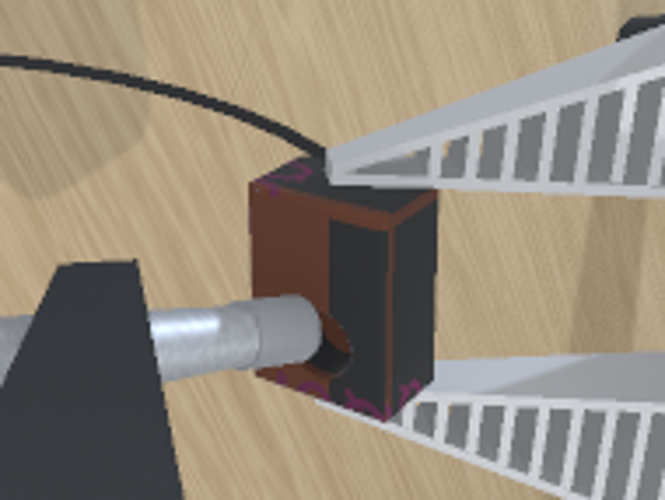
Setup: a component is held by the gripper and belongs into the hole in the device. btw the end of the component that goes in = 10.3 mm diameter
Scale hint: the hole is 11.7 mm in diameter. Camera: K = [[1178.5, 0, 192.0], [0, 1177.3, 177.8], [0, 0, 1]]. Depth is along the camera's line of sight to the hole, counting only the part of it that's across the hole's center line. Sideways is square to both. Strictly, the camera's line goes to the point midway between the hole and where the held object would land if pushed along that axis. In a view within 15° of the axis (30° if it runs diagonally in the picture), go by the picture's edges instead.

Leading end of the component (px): (298, 328)
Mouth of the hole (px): (316, 345)
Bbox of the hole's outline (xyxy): [286, 310, 348, 379]
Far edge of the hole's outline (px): (295, 360)
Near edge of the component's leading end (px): (317, 314)
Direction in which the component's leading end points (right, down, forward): [0.77, -0.01, 0.64]
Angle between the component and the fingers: 55°
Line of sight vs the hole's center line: 43°
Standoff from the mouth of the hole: 2 mm
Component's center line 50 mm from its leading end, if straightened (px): (71, 489)
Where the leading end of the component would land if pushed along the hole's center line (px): (306, 322)

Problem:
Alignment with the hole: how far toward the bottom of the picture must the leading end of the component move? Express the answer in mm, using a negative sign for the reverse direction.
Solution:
4

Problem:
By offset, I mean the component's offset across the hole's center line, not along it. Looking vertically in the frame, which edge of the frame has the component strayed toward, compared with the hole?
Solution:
The top edge

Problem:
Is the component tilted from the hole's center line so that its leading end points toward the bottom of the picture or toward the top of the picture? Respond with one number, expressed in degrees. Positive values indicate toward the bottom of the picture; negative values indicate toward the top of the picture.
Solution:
20

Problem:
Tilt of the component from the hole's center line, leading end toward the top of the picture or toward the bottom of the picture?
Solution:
Down
